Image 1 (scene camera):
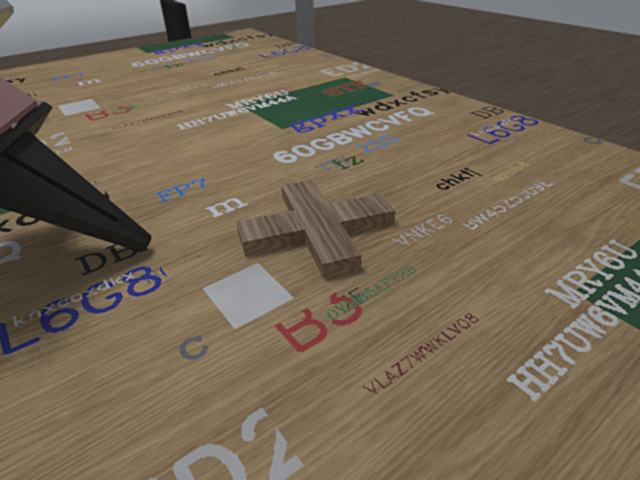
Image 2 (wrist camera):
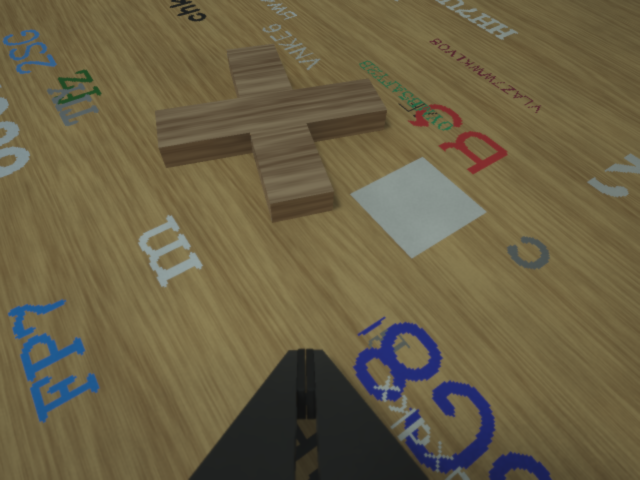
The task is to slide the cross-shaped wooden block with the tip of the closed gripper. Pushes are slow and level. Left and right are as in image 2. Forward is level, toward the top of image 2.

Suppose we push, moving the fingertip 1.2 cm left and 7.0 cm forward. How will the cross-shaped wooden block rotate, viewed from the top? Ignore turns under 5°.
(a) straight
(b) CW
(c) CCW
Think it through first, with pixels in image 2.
The push goes from [305, 361] to [278, 183].
In image 2, it goes mostly up.
The center of mass is at [273, 120].
The push's line passes through the center of mass.
Pushing up, through the center of mass, slides it with almost no turn.
Answer: a

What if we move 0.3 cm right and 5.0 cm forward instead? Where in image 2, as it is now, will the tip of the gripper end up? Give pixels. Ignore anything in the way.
[317, 225]
